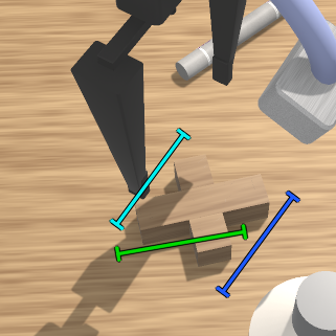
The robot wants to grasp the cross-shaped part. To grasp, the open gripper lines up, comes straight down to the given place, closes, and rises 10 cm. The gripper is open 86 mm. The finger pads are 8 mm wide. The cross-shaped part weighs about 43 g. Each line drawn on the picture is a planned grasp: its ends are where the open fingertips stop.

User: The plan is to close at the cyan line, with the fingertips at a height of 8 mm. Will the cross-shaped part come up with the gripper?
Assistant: No
